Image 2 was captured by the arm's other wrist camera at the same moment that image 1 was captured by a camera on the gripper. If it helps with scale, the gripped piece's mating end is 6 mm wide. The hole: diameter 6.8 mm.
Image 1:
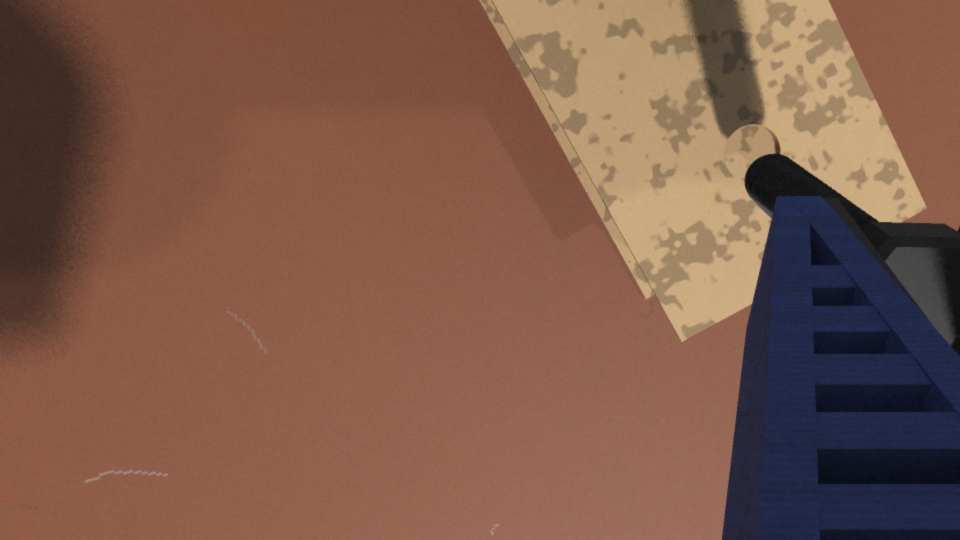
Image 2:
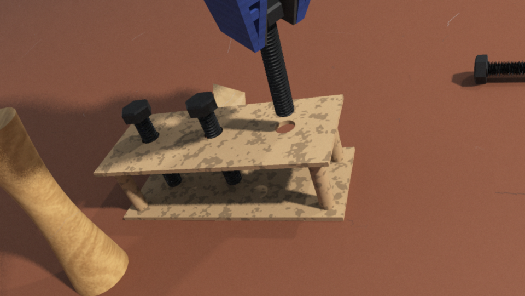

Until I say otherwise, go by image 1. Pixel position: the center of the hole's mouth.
(752, 152)
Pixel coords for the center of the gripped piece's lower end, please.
(769, 178)
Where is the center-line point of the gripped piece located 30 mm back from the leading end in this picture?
(883, 272)
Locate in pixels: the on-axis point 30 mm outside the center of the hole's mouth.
(868, 175)
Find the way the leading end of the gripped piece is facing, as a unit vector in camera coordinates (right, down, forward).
[0.04, -0.35, 0.94]
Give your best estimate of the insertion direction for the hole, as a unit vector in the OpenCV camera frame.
[0.00, -0.20, 0.98]
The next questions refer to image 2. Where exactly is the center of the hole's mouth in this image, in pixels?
(285, 126)
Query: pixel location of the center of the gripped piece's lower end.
(285, 111)
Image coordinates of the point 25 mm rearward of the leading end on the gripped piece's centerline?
(269, 40)
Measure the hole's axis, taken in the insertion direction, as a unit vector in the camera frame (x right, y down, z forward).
[0.28, 0.76, 0.58]
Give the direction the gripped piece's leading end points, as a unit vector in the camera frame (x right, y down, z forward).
[0.21, 0.69, 0.69]
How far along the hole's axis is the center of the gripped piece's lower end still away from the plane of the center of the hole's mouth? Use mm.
6.7 mm
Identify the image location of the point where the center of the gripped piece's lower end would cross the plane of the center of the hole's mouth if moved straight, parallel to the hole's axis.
(290, 128)
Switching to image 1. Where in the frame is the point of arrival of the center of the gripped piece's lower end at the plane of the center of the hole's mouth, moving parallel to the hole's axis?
(750, 173)
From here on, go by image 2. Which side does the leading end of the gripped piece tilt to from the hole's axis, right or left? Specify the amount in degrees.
left, 3.5°
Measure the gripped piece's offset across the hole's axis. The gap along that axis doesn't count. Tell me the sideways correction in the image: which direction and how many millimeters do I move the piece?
Left, 1.5 mm
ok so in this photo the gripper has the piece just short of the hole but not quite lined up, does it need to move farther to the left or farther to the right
farther to the left
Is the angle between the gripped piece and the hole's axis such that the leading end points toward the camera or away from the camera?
away
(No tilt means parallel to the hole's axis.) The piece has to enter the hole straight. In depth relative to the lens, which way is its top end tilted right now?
Toward the lens
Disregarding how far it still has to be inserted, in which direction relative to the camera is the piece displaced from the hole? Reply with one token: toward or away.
toward
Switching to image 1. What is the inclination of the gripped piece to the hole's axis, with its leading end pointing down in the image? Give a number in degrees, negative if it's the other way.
-8.9
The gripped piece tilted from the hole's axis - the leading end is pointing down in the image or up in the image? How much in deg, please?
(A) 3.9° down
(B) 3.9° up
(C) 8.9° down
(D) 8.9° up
D
